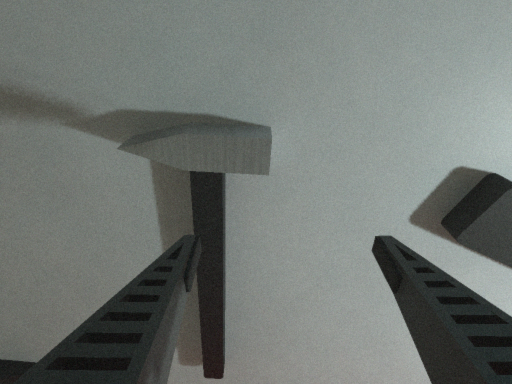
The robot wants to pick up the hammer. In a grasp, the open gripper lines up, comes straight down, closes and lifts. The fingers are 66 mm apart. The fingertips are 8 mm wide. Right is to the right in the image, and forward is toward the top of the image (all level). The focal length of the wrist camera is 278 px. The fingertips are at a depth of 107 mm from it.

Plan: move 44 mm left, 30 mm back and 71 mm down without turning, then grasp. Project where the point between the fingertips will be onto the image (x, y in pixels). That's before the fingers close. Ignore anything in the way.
(209, 207)

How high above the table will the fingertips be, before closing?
8 mm

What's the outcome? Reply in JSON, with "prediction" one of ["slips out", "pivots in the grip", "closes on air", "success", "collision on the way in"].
{"prediction": "success"}

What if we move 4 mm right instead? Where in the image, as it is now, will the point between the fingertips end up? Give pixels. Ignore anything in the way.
(296, 242)

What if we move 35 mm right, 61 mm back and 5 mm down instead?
(348, 330)

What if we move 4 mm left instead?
(275, 242)

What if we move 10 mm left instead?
(260, 242)

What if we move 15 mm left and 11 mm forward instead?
(246, 219)

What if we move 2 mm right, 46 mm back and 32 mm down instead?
(281, 268)

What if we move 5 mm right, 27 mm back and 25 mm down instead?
(289, 250)

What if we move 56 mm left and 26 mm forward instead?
(125, 180)
